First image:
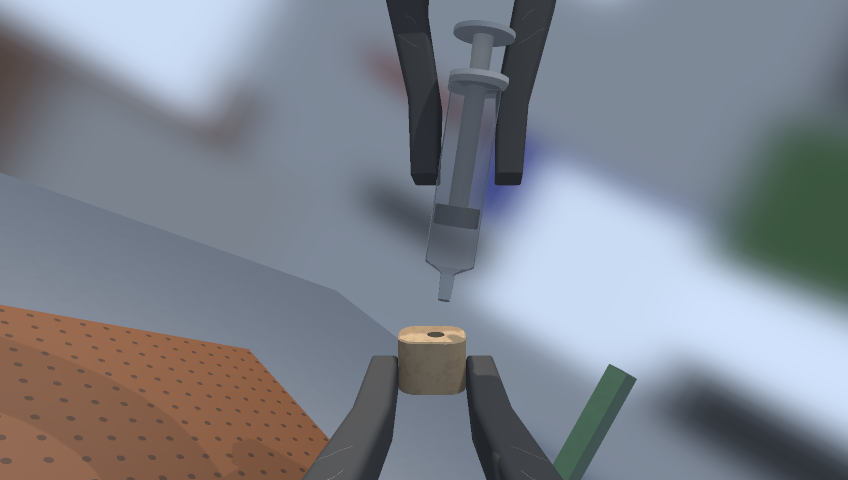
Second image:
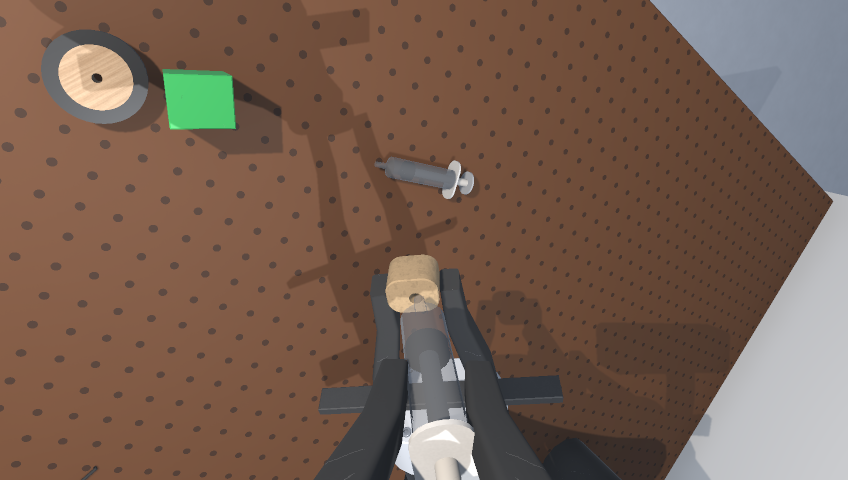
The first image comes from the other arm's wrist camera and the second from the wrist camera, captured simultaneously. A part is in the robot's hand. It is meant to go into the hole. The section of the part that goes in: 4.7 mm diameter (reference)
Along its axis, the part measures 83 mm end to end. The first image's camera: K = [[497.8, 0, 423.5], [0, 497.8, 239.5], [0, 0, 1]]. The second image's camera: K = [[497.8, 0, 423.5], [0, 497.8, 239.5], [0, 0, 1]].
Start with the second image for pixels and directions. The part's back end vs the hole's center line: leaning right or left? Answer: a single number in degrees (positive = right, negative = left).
8
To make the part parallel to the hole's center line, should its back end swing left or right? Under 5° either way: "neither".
left
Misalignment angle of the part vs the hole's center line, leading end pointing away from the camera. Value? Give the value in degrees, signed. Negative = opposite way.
3
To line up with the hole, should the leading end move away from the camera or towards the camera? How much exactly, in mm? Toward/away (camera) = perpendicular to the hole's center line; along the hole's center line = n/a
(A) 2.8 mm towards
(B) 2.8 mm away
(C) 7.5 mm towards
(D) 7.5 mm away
D
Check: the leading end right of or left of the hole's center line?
right
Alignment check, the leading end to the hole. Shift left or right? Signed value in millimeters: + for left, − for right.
1.3
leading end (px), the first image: [443, 300]
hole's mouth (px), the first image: [435, 334]
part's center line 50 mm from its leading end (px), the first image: [467, 142]
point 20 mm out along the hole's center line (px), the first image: [435, 270]
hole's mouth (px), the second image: [415, 298]
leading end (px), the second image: [419, 299]
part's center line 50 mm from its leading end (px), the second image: [437, 407]
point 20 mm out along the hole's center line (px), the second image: [413, 335]
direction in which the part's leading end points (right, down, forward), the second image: [-0.11, -0.52, 0.85]
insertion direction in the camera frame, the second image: [0.03, -0.56, 0.83]
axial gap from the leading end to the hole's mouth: 8.8 mm
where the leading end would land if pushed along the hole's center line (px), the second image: [420, 284]
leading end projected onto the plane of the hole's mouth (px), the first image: [443, 327]
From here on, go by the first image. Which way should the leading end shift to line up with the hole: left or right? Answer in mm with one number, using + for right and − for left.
-2.5
